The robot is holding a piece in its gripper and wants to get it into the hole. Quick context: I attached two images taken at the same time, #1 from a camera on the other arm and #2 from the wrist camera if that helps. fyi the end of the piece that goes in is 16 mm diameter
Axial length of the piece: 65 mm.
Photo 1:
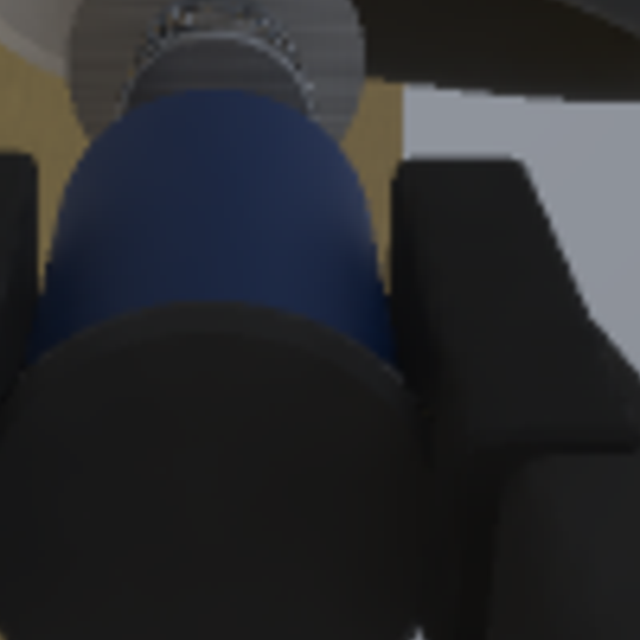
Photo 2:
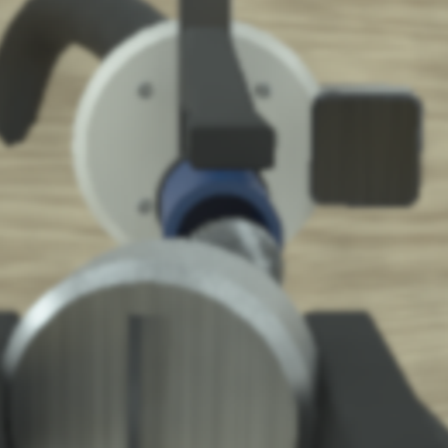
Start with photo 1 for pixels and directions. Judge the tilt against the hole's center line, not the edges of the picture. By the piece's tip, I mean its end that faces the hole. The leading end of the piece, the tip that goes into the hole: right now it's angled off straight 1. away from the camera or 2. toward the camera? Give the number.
2

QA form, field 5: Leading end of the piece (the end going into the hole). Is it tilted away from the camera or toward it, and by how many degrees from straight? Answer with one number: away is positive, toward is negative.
-10°

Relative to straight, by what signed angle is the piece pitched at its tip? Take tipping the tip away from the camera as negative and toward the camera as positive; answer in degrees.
+10°
